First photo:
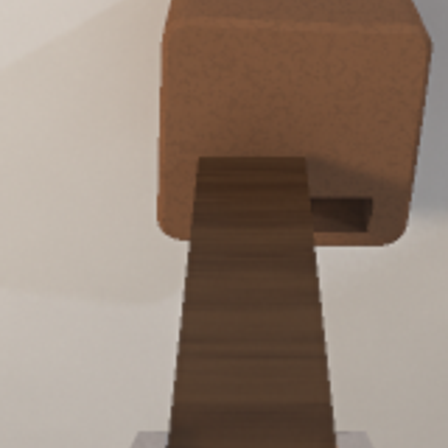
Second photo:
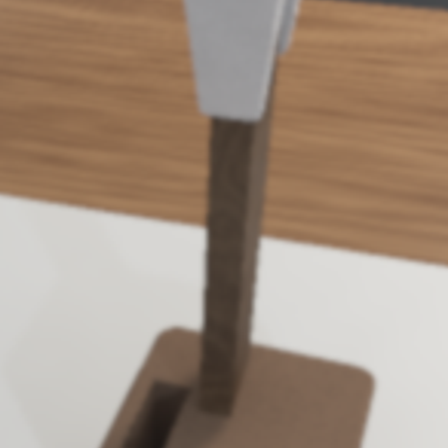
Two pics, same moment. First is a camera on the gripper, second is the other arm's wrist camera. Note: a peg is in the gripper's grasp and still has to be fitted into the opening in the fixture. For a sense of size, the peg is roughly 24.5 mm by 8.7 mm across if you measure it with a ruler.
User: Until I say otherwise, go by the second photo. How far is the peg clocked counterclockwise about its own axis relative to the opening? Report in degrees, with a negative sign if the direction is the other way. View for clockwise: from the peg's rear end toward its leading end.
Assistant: +3

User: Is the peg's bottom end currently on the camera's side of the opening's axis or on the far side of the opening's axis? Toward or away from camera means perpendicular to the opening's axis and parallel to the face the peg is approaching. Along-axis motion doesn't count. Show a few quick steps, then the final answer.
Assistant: The second photo: leading end at (224,385), opening at (156,417)
The first photo: leading end at (251,170), opening at (315,215)
Let g be the gap along the axis, d the offset away from the second photo's camera, and s the offset to the right in the second photo
s ≈ 17.9 mm
In the second photo it looks 8.6 mm out along the axis: 0.68 g + 0.73 d - 0.04 s = 8.6
In the first photo it looks -13.5 mm across the axis (right is positive): -0.99 d - 0.11 s = -13.5
Solving: g = 1.2 mm, d = 11.6 mm
=> Far side

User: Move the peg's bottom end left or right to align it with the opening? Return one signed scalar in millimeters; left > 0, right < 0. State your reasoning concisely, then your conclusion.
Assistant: Leading end at (224,385), opening at (156,417)
Gap along the axis ≈ 1.2 mm
Pushed straight in, it lands at (224,388)
Its miss has a component of 67.3 px right
Scale that way ≈ 3.76 px/mm
Offset = 67.3 / 3.76 = 17.9 mm
=> +17.9
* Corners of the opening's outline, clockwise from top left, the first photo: (261,196), (372,198), (368,232), (259,231)
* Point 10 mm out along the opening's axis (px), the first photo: (318,239)
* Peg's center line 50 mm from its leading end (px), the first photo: (251,305)
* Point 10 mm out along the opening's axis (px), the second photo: (156,390)
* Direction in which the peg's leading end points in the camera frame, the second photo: [0.02, 0.69, 0.72]
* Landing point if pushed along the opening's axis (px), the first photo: (251,167)
